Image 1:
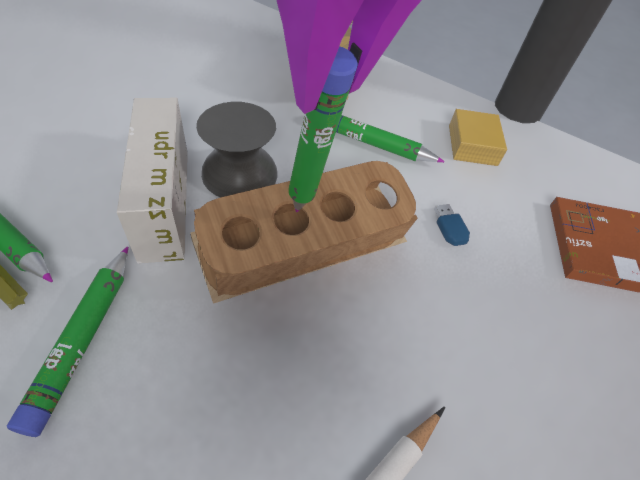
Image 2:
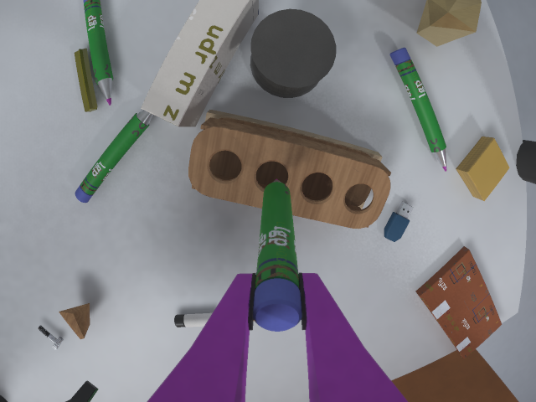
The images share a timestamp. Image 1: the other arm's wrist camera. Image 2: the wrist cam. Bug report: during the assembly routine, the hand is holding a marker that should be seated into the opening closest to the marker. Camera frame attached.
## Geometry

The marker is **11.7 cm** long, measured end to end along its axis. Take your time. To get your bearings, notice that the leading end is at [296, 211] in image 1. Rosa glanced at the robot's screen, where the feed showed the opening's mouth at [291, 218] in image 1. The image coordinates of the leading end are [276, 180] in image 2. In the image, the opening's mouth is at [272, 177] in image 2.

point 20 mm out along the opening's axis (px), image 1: [296, 201]
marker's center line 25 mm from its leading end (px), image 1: [302, 189]
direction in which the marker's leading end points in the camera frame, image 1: [-0.18, 0.44, 0.88]
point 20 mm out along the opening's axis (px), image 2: [271, 189]
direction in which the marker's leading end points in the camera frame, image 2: [0.02, -0.46, 0.89]
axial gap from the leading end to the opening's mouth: 5 mm
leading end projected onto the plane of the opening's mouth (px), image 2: [276, 177]
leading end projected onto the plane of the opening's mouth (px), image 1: [295, 215]

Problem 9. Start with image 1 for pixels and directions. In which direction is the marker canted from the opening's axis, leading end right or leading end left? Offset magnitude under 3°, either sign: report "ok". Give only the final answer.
ok

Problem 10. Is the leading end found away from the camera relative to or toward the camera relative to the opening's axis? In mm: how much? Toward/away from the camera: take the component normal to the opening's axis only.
away, 2 mm

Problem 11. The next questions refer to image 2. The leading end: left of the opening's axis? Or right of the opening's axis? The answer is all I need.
right

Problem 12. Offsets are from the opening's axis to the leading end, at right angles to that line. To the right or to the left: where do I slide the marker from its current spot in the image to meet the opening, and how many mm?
To the left, 3 mm
